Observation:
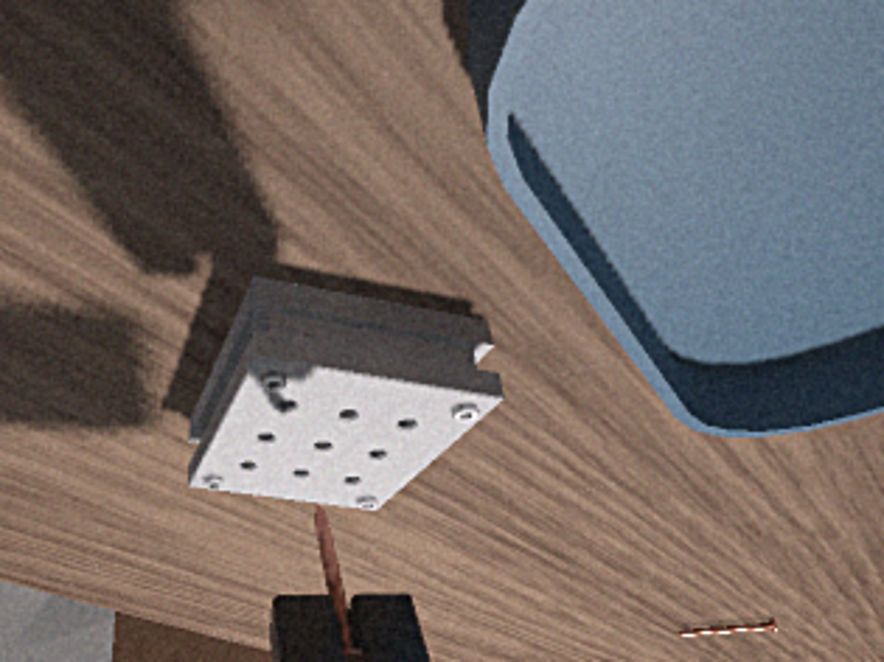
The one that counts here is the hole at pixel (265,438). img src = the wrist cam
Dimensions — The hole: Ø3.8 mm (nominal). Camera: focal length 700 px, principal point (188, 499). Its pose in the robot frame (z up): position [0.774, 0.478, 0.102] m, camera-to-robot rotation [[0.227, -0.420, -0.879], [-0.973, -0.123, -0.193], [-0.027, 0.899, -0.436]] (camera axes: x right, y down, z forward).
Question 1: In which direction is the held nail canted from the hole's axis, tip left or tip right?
Left

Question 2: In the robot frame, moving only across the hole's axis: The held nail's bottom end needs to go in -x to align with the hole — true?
Yes

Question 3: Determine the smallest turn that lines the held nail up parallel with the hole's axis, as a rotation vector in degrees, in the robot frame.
[4, -21, 0]

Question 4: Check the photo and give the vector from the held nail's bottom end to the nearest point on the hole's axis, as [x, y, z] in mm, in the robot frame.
[-6.4, 9.0, 0.0]

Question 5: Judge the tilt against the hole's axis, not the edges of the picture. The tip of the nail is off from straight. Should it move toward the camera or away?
toward

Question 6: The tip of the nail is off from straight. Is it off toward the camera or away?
away

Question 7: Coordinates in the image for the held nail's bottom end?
(318, 503)

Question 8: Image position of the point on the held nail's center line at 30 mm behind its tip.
(341, 618)

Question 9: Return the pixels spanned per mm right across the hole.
4.4

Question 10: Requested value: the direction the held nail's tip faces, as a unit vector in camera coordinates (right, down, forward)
[0.00, -0.68, 0.74]

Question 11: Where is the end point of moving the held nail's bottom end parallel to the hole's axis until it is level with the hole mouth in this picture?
(313, 430)

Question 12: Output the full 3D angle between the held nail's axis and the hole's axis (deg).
21.6°
